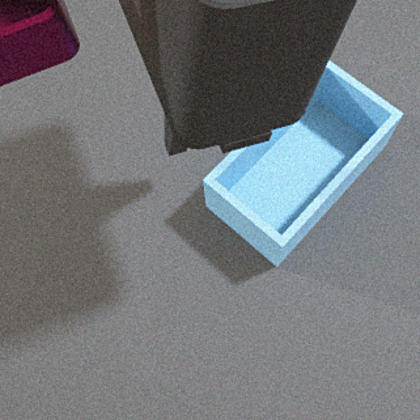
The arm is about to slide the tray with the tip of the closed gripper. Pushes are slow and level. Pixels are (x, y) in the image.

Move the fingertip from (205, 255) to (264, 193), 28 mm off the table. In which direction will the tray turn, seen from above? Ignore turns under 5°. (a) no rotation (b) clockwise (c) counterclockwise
a
